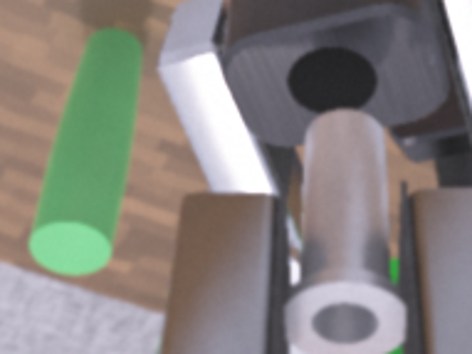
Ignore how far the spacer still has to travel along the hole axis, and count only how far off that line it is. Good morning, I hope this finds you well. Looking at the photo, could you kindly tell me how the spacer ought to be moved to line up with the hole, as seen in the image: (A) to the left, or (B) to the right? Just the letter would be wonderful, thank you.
A
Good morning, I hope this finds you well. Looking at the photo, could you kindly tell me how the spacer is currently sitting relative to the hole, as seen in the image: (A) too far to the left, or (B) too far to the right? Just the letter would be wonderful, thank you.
B
